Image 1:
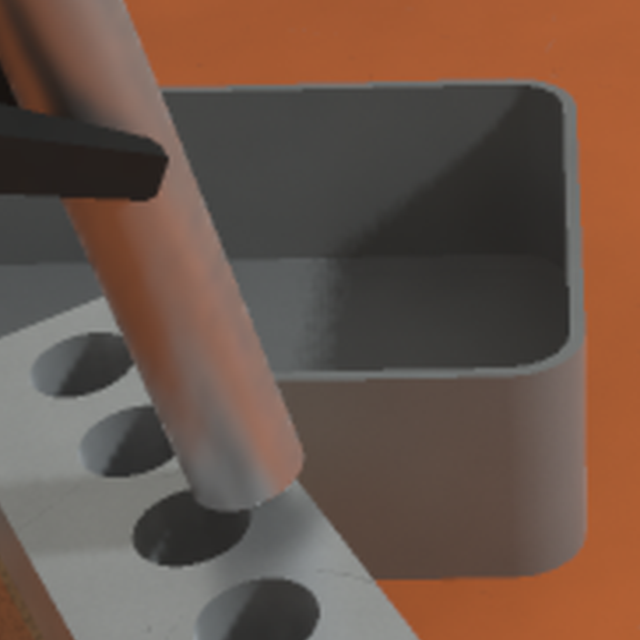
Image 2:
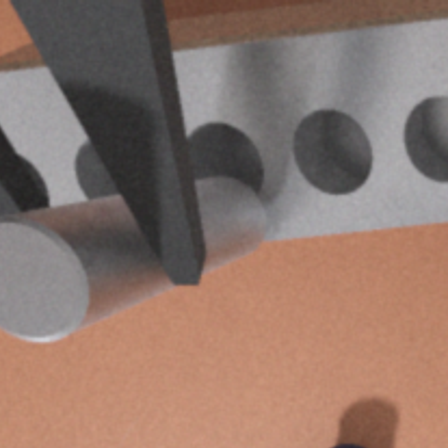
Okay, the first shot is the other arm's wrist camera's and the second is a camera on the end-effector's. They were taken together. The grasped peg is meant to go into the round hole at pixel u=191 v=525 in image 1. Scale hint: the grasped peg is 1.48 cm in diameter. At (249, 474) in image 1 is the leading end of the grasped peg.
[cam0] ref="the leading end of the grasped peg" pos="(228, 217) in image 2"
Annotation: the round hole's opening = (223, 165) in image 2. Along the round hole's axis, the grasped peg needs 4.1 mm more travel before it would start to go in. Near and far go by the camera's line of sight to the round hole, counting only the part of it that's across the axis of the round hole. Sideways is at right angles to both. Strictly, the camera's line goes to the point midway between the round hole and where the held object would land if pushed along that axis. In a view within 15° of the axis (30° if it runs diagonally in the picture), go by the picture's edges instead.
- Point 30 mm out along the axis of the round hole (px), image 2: (163, 194)
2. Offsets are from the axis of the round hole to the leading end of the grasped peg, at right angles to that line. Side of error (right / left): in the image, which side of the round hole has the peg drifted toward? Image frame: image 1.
Right
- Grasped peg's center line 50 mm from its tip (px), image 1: (106, 137)
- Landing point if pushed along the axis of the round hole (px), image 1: (256, 499)
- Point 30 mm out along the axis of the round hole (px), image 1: (131, 330)
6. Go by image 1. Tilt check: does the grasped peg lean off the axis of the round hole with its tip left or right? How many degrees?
Right, 5.9°
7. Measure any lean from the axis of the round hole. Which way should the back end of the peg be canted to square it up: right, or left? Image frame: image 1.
It should be canted right.
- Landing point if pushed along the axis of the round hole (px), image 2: (235, 213)
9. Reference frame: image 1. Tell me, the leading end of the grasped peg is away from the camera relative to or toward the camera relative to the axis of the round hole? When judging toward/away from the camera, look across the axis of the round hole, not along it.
Away
